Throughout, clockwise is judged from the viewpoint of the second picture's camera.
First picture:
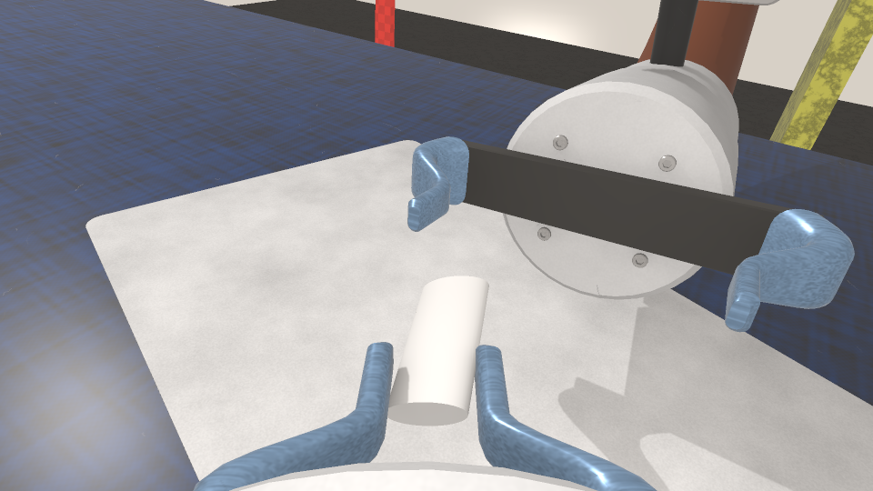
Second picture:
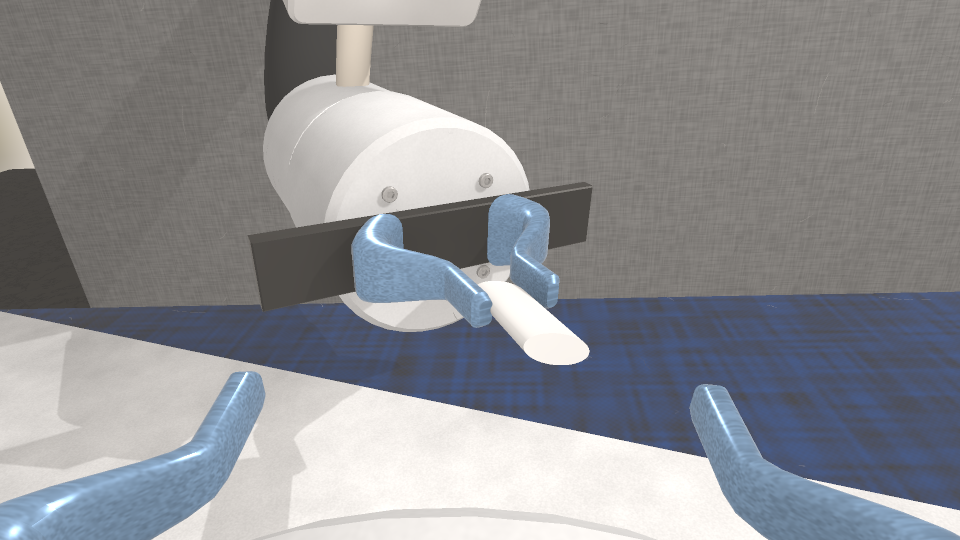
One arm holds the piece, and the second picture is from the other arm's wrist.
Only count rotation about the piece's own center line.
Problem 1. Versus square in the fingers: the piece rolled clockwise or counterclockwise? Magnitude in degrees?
20° clockwise
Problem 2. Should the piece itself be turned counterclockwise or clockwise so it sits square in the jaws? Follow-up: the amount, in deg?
20° counterclockwise
